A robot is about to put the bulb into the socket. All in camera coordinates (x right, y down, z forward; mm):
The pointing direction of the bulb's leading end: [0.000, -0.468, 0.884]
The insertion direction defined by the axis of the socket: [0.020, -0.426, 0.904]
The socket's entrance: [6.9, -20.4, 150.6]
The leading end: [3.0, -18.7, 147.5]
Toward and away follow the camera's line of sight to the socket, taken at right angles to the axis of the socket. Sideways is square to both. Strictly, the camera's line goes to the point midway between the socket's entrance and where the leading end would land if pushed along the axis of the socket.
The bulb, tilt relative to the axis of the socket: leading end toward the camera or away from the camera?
Toward
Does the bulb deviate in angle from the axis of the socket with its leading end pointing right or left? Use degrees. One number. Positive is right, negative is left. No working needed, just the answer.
-1.0
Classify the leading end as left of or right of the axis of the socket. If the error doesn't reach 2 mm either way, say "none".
Left
